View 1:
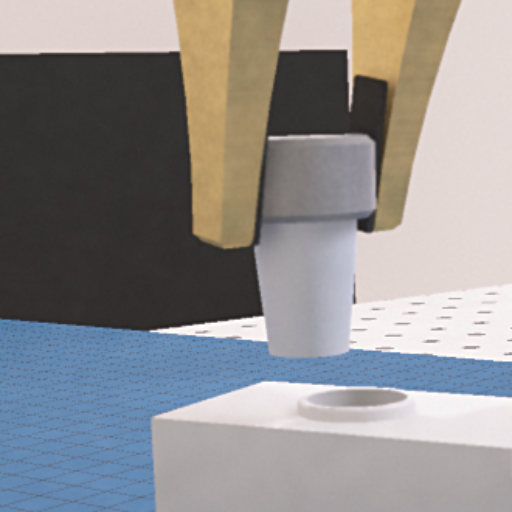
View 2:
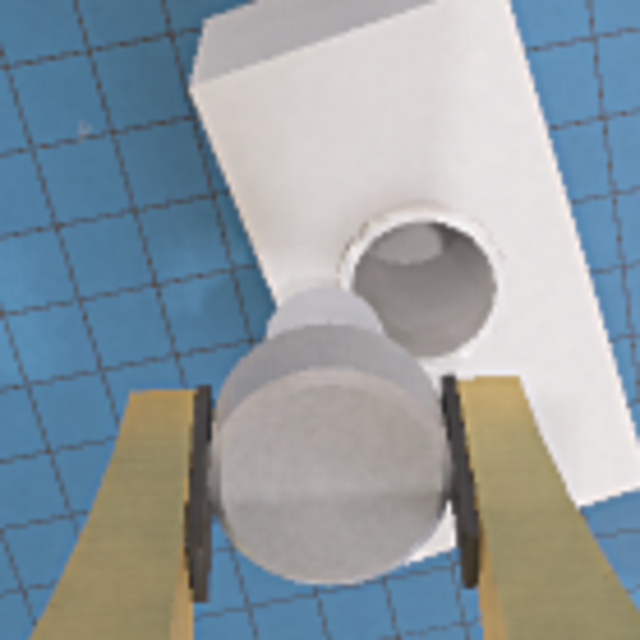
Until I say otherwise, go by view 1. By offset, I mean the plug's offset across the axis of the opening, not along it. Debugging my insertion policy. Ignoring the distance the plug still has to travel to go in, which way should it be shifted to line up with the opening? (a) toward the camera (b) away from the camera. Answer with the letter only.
b
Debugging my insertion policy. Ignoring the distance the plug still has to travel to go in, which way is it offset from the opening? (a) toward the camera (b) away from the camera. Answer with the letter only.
a
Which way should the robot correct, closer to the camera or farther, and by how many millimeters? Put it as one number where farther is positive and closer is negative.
+7.8 mm
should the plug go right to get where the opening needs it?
yes
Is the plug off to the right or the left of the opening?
It's off to the left.
